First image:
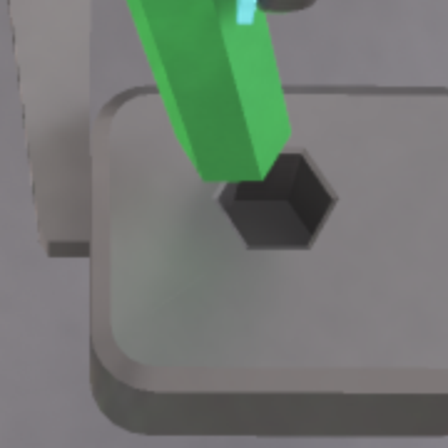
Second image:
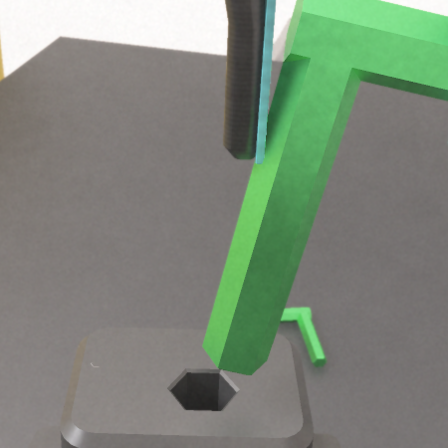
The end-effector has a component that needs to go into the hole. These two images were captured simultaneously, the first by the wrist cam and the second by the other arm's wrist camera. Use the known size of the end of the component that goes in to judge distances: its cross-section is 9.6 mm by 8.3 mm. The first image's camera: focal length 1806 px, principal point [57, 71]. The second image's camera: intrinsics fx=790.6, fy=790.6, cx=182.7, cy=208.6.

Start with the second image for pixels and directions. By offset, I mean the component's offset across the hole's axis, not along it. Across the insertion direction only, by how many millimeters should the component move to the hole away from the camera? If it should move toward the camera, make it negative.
+2 mm
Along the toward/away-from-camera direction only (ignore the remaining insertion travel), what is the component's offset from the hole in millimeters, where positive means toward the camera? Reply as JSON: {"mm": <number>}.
{"mm": 2}
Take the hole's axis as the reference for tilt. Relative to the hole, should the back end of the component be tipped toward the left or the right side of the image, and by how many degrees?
Toward the left side, 11 degrees
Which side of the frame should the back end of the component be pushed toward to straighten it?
Left
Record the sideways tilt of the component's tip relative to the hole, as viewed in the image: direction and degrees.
Left, 11°
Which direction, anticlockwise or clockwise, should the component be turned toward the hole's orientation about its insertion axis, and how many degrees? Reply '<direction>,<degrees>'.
anticlockwise,3
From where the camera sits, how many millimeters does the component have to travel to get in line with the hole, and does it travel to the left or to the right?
4 mm, to the left
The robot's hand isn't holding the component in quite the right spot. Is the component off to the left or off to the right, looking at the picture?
It's off to the right.
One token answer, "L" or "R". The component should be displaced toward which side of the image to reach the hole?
L
